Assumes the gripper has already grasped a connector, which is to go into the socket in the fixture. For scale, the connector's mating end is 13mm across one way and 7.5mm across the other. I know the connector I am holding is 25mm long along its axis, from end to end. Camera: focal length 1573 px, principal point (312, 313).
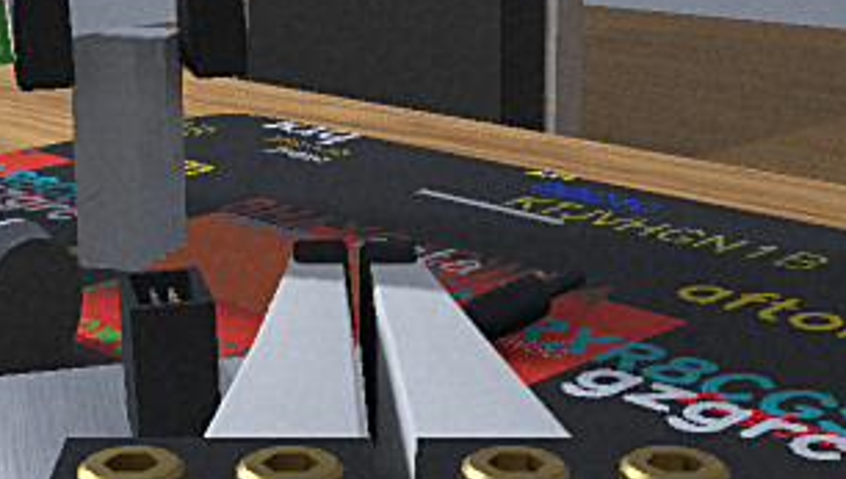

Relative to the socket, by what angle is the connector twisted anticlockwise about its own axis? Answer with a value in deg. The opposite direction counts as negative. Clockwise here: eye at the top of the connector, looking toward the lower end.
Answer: -29

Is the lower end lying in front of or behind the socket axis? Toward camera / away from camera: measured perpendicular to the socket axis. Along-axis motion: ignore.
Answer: In front

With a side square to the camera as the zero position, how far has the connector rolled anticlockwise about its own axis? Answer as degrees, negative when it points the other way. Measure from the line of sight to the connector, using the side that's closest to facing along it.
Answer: -24

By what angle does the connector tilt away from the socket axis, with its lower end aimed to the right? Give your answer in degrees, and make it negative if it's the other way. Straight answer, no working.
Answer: -2

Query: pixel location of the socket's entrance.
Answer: (164, 286)

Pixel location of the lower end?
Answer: (134, 255)

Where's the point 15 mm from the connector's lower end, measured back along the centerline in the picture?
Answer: (129, 123)

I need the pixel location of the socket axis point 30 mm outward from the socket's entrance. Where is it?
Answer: (149, 51)

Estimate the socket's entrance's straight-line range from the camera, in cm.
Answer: 20.2 cm

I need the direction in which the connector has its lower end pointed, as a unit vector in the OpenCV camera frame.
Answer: [0.00, 0.96, 0.28]

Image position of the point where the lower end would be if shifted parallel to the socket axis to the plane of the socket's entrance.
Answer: (140, 341)
